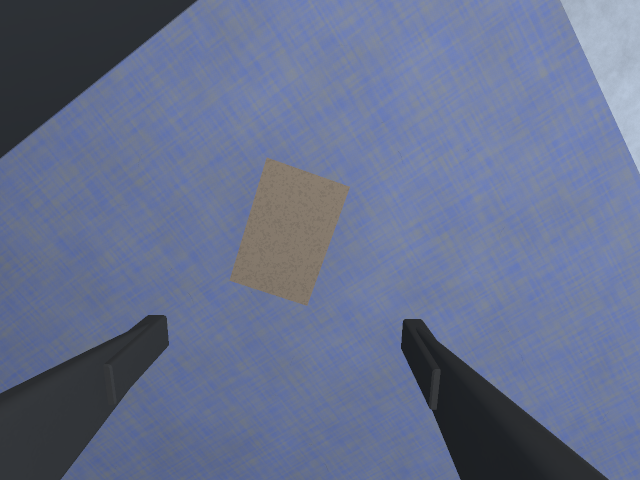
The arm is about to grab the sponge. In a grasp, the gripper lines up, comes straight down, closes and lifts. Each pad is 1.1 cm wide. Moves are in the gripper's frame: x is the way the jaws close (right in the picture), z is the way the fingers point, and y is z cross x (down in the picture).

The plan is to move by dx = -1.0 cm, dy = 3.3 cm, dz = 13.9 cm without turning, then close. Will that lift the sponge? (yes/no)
no
